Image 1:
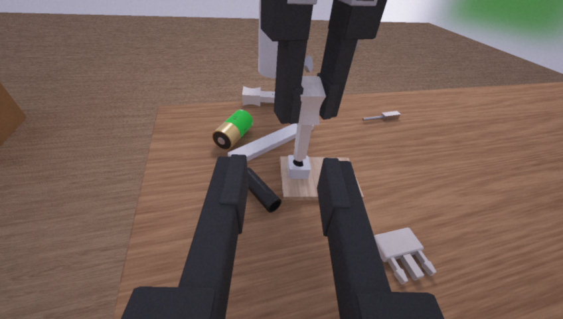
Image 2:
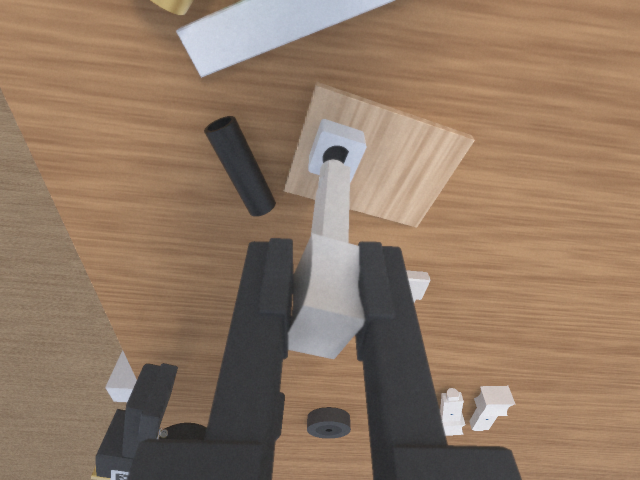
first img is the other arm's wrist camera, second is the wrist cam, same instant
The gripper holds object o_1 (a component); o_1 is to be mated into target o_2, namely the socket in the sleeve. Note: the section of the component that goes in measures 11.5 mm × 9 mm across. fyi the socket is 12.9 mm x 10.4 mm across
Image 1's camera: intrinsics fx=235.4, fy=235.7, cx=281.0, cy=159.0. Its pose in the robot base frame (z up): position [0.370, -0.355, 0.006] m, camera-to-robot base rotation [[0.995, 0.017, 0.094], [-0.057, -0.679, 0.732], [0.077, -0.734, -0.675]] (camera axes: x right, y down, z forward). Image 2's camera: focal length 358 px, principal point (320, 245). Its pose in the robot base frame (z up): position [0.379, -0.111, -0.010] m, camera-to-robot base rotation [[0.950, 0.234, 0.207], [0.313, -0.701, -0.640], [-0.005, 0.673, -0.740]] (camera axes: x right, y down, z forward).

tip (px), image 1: (299, 157)
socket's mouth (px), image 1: (299, 162)
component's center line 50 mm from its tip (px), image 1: (305, 116)
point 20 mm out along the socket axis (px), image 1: (301, 147)
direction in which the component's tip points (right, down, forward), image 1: [-0.05, 0.65, 0.76]
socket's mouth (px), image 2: (336, 158)
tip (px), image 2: (333, 170)
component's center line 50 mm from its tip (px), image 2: (326, 258)
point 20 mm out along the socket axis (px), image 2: (338, 183)
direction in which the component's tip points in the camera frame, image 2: [0.07, -0.74, 0.67]
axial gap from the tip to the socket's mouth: 8 mm
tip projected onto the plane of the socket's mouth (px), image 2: (333, 160)
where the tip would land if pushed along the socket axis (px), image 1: (298, 163)

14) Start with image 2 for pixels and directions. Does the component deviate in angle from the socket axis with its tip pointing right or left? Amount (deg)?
right, 4 deg

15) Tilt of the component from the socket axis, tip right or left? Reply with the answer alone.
right

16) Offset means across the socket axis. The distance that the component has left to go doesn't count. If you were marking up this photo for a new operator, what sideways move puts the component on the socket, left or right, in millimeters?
Right, 2 mm

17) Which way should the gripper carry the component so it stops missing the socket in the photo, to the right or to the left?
It should carry it to the right.

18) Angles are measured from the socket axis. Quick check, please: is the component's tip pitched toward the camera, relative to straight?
Yes

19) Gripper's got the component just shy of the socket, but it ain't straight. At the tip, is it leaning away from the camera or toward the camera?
Toward

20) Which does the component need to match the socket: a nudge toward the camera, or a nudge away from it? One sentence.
It needs a nudge toward the camera.
